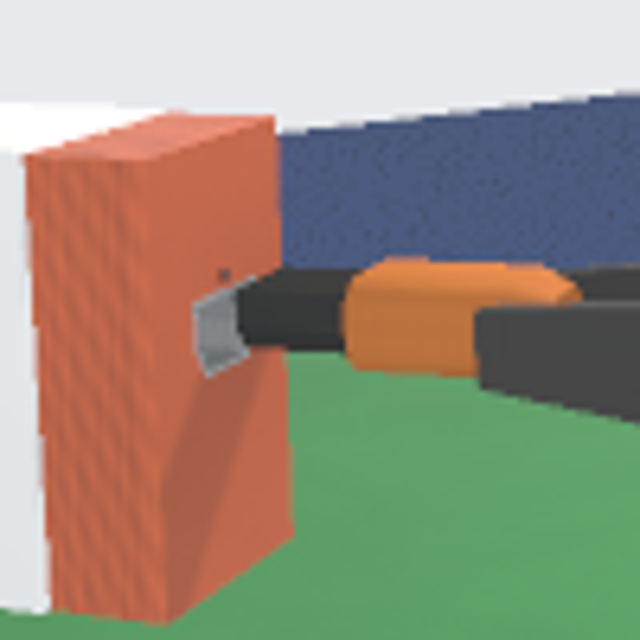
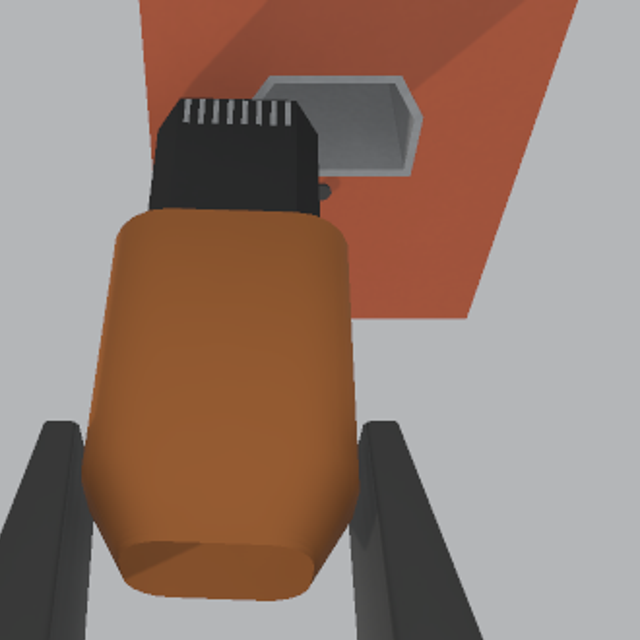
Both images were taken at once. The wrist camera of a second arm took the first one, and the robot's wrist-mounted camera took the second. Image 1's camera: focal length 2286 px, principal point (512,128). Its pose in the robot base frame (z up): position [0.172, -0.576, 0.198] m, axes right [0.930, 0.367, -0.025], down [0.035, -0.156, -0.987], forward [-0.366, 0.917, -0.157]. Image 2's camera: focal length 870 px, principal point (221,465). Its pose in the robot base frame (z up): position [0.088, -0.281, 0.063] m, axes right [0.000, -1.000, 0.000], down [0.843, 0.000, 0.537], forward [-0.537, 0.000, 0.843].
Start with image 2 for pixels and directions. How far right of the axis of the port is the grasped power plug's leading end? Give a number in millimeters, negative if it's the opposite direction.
-9.2
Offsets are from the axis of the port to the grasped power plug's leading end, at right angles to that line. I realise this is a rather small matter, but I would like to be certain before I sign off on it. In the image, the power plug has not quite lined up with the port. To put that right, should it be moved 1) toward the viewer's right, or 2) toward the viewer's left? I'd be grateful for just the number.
1
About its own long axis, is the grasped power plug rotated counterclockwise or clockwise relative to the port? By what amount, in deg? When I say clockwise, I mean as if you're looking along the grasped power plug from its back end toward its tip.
0°
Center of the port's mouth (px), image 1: (226,327)
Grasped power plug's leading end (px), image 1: (258,308)
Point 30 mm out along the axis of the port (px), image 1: (415,342)
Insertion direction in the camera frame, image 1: [-0.93, -0.03, 0.37]
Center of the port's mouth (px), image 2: (329,128)
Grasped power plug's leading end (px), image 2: (237,138)
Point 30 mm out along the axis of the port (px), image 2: (353,360)
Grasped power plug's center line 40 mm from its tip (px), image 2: (220,476)
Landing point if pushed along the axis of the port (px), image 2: (237,134)
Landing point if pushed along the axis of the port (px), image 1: (255,308)
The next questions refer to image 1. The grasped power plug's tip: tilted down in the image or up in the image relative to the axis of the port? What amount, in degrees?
Down, 1°
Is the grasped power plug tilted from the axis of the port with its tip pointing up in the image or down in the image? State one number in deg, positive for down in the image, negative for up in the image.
1
